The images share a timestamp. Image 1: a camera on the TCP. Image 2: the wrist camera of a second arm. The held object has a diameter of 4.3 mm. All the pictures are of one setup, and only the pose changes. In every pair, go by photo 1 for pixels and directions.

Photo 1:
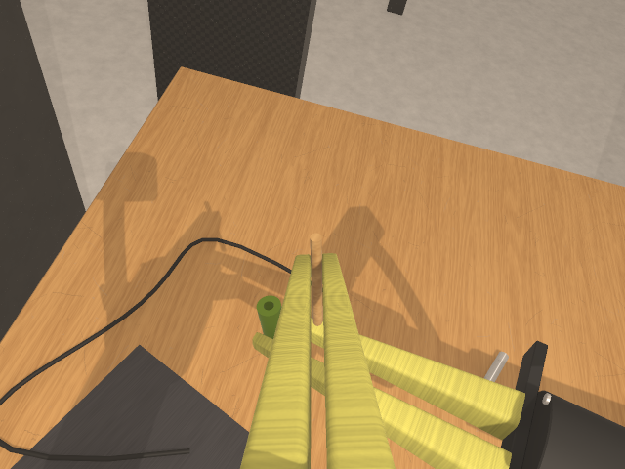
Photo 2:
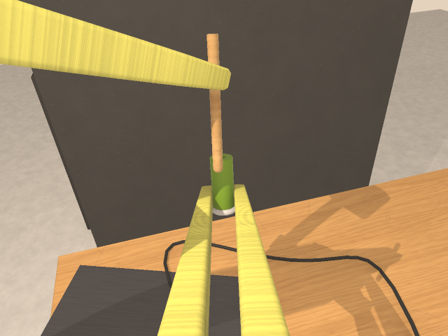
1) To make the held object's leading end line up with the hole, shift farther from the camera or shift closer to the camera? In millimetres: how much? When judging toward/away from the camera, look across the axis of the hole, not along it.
farther, 16.1 mm
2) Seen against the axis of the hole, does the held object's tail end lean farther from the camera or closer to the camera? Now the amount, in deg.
closer, 1°
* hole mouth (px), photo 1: (268, 305)
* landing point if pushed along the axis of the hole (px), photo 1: (318, 326)

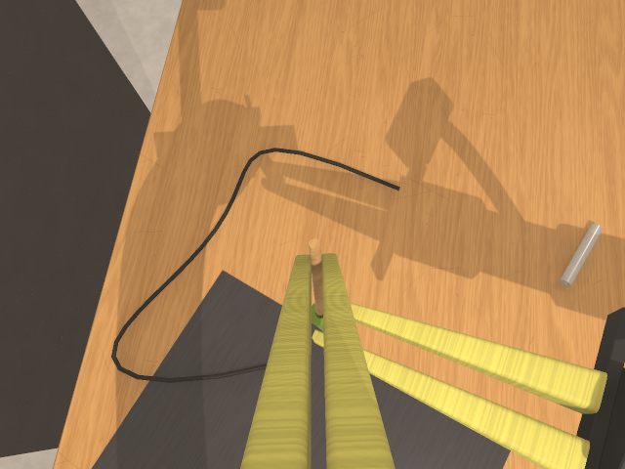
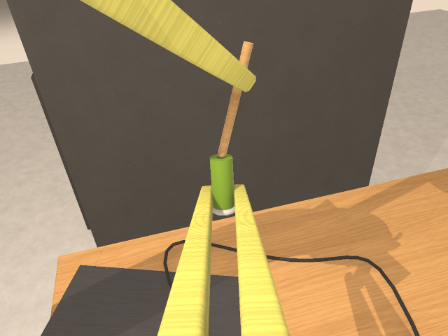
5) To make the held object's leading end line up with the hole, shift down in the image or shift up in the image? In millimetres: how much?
down, 0.1 mm
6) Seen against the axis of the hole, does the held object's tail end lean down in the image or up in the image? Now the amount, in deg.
up, 10°
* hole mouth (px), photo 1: (320, 312)
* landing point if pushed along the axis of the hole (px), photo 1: (321, 312)
